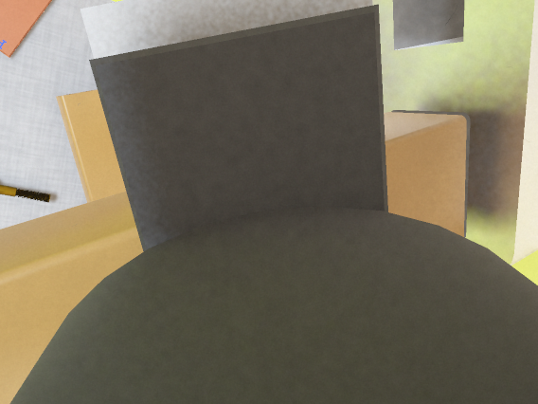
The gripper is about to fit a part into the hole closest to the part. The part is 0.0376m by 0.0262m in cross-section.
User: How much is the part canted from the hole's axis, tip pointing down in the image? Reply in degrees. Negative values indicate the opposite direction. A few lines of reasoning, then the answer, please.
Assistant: Tip at (422, 177)
50 mm back along its center line: (280, 235)
If it were straight, that would be at (280, 232)
The difference has a component of 2.4 px down in the image
At about 4.14 px/mm, that's 2.4 / 4.14 = 0.6 mm
Its rear end leans asin(0.6 / 50) = 1° that way, so its tip points up in the image
Final answer: -1
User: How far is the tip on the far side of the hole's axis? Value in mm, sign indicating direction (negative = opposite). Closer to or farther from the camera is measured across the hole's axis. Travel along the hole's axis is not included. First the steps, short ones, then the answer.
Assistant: Tip at (422, 177), hole at (425, 172)
Gap along the axis ≈ 8.6 mm
Pushed straight in, it lands at (441, 170)
Its miss has a component of 15.6 px closer to the camera
Scale that way ≈ 2.76 px/mm
Offset = 15.6 / 2.76 = 5.7 mm
Final answer: -5.7
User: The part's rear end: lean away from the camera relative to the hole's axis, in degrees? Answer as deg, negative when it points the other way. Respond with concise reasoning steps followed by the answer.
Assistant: If it were straight, the part would be seen about 42° from end-on
It's seen about 43° from end-on
Its rear end leans 43 - 42 = 1° farther from the camera, so its tip points closer to the camera
Final answer: 1
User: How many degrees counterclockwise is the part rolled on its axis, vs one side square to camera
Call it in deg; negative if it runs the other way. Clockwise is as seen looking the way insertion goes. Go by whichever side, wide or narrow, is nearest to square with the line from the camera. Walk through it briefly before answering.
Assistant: Across its tip, its midline runs from (421, 113) to (423, 235)
Square to the camera, that would run from (394, 120) to (450, 237)
So it's rolled about 29° clockwise
Final answer: -29
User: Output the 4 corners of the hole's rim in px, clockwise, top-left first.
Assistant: (389, 109), (470, 112), (465, 241), (392, 218)
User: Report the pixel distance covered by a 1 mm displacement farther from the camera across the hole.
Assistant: 2.6
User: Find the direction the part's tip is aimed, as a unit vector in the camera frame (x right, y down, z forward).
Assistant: [0.87, -0.30, 0.38]
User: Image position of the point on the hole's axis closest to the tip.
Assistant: (406, 180)
